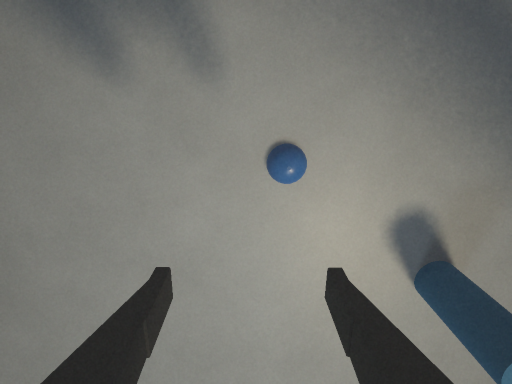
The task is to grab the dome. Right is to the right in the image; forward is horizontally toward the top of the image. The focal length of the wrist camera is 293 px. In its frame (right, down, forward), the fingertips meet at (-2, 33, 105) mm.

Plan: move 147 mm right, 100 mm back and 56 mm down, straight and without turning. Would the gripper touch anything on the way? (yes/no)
yes
